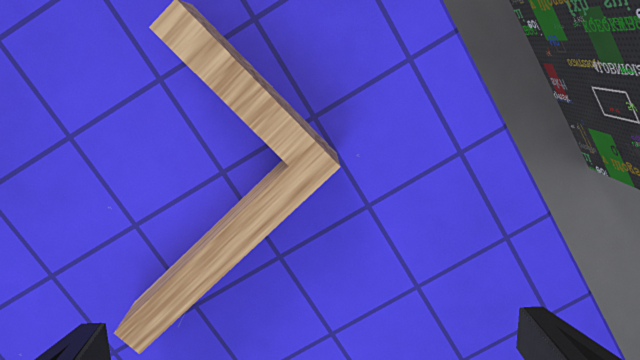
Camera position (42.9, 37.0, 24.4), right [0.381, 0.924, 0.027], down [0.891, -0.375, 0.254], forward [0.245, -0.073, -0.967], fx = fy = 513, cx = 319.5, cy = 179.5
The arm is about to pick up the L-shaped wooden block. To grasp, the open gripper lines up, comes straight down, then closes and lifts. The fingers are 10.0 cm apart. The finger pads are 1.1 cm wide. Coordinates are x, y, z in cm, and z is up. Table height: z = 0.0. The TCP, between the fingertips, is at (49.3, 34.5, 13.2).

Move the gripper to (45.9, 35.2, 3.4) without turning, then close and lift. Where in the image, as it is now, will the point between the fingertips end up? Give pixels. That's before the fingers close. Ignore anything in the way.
(293, 132)

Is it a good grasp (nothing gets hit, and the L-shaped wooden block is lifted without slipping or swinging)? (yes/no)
no

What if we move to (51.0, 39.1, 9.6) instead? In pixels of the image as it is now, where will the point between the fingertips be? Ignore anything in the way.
(468, 266)

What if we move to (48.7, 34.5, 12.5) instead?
(304, 299)
